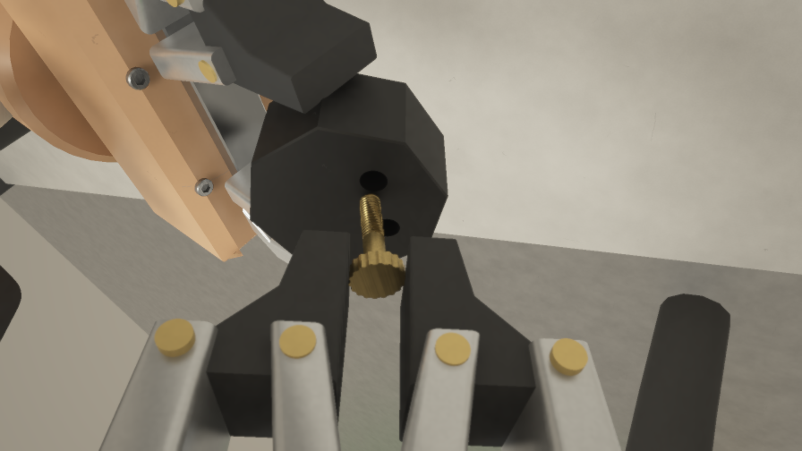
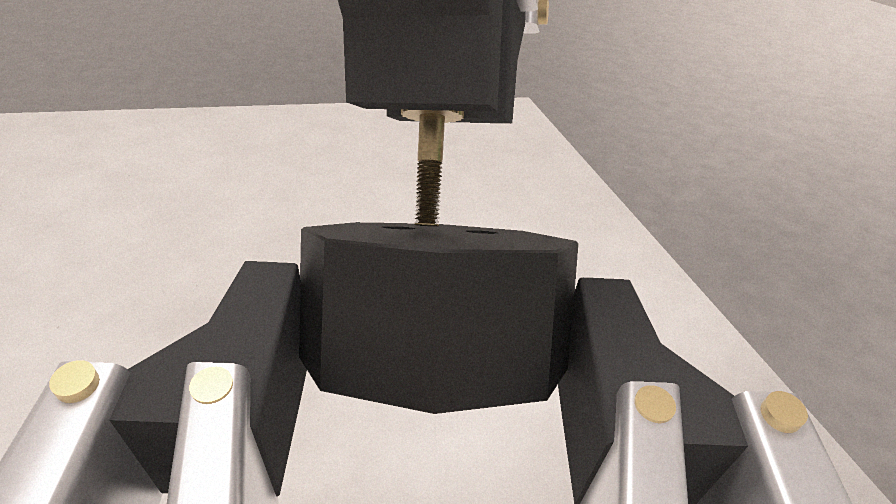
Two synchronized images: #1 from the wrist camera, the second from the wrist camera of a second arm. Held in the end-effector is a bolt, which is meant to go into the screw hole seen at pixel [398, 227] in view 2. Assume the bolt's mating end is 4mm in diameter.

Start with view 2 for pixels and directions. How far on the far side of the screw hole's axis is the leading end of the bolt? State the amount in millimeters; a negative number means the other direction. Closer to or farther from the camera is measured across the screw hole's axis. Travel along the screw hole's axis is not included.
-1.8
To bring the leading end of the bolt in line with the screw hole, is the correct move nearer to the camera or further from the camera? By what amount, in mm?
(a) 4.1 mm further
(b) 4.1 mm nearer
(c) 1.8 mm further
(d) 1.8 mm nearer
c
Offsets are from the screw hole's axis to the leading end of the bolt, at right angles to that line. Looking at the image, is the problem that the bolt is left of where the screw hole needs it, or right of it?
It's right of it.
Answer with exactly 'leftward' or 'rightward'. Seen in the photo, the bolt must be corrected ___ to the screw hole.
leftward
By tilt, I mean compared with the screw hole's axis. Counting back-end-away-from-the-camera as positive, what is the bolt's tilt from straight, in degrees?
7 degrees
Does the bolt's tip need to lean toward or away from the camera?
It needs to lean away from the camera.
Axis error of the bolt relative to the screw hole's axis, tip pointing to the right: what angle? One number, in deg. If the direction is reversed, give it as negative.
0
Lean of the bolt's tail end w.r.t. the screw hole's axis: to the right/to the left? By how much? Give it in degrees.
0 degrees
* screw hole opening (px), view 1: (373, 181)
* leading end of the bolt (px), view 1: (369, 201)
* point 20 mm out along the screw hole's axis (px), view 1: (368, 265)
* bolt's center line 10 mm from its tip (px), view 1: (373, 239)
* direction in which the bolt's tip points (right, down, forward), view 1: [-0.11, -0.72, 0.69]
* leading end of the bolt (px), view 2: (426, 225)
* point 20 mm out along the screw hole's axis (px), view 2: (404, 96)
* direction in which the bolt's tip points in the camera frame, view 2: [-0.05, 1.00, 0.00]
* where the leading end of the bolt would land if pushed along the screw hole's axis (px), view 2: (426, 230)
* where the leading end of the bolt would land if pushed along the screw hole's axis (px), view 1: (369, 198)
